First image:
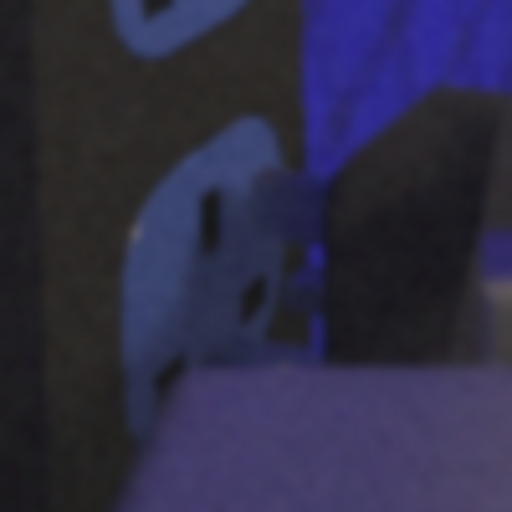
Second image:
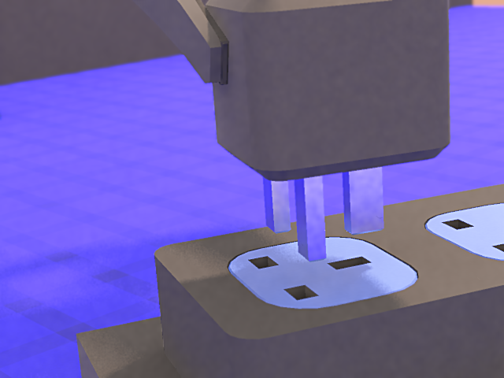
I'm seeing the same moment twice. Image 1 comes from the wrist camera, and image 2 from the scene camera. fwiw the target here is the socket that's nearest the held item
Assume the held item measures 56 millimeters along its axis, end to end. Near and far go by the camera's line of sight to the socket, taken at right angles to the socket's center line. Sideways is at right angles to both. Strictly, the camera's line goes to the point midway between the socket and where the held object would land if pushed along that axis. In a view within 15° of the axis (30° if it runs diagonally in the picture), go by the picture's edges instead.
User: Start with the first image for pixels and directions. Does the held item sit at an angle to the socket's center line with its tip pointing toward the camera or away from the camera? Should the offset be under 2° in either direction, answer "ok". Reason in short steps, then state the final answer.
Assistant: If it were straight, the held item would be seen about 63° from end-on
It's seen about 63° from end-on
Its back end leans 63 - 63 = 0°
Final answer: ok
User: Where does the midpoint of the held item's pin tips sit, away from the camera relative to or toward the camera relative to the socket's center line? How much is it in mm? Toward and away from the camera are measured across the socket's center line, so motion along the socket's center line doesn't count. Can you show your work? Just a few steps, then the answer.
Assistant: The first image: tip at [255, 253], socket at [211, 272]
The second image: tip at [333, 236], socket at [319, 268]
Let g be the gap along the axis, d the offset away from the first image's camera, and s the offset downward in the first image
s ≈ -3.4 mm
In the first image it looks 5.4 mm out along the axis: 0.88 g + 0.48 d = 5.4
In the second image it looks 7.3 mm out along the axis: 0.94 g - 0.34 d + 0.04 s = 7.3
Solving: g = 7.2 mm, d = -2.0 mm
Final answer: toward, 2.0 mm
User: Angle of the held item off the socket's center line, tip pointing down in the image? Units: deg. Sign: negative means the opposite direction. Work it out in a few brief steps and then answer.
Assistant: Tip at [255, 253]
30 mm back along its center line: [453, 287]
If it were straight, that would be at [453, 287]
The difference has a component of 0.0 px down in the image
At about 8.28 px/mm, that's 0.0 / 8.28 = 0.0 mm
Its back end leans asin(0.0 / 30) = 0° that way
Final answer: 0
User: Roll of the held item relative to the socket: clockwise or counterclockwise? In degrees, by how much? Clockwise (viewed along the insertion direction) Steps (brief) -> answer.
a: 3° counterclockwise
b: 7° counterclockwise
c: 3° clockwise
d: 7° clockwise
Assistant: Across its tip, its midline runs from [255, 335] to [255, 171]
Matched to the socket, that would run from [257, 333] to [253, 173]
So it's rolled about 3° clockwise
Final answer: c
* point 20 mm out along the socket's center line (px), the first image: [338, 295]
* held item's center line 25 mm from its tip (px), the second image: [328, 127]
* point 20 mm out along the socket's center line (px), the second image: [315, 184]
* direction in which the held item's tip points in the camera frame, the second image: [0.07, 0.96, 0.27]
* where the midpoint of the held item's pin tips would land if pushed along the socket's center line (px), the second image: [335, 265]
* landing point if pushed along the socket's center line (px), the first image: [211, 245]
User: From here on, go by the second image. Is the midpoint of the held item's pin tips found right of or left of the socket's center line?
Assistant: right
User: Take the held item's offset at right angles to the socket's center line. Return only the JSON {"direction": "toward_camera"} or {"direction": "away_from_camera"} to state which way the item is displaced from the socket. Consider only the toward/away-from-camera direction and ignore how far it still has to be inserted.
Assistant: {"direction": "away_from_camera"}
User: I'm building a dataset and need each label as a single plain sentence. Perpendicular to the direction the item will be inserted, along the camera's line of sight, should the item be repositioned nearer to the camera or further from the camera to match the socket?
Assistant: It should be repositioned nearer to the camera.
